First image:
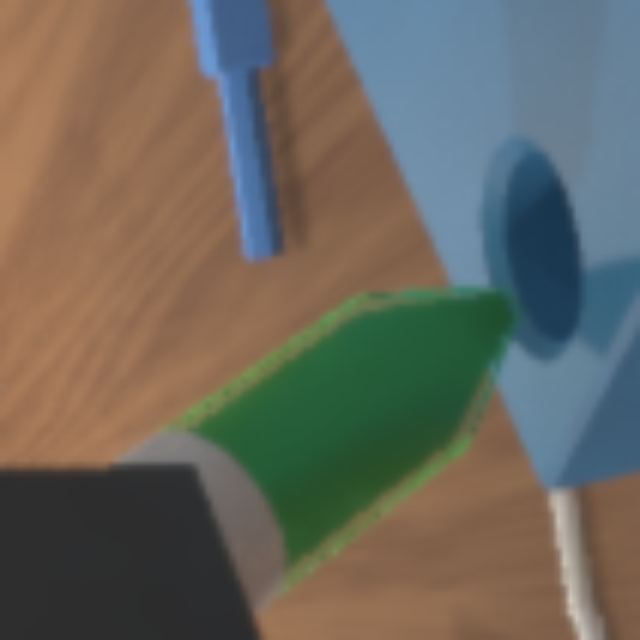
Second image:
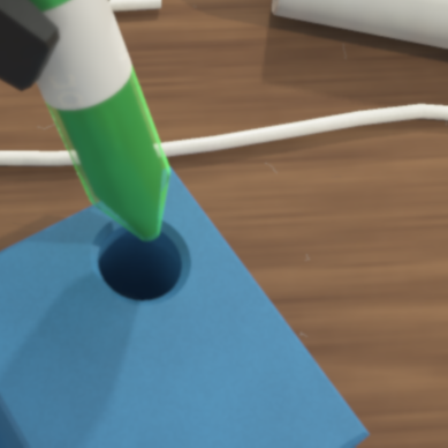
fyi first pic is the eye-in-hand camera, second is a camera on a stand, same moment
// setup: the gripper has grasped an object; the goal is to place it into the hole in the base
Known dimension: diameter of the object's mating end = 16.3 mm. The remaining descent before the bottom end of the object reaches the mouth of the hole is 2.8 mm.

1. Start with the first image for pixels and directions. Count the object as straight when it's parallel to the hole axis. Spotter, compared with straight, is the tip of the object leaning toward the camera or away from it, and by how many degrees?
Away from the camera, 24°

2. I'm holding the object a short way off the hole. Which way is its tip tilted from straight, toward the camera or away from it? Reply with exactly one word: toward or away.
away

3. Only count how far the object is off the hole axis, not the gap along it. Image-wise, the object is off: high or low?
Low

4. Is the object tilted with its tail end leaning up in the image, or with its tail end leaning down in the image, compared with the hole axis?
Down

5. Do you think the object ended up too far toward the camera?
No

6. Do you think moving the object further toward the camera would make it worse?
No
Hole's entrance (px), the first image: (529, 250)
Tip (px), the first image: (502, 305)
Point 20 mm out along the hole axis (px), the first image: (319, 295)
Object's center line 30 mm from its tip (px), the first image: (287, 463)
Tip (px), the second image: (149, 233)
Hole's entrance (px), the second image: (140, 258)
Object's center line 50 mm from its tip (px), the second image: (67, 31)
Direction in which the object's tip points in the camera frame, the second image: [0.36, 0.71, 0.61]
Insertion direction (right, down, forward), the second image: [-0.02, 0.50, 0.87]
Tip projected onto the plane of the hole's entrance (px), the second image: (147, 239)
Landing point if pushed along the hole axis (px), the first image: (530, 299)

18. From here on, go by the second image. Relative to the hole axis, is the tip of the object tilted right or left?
Right

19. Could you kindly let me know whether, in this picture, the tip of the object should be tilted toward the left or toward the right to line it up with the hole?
The tip should be tilted toward the left.
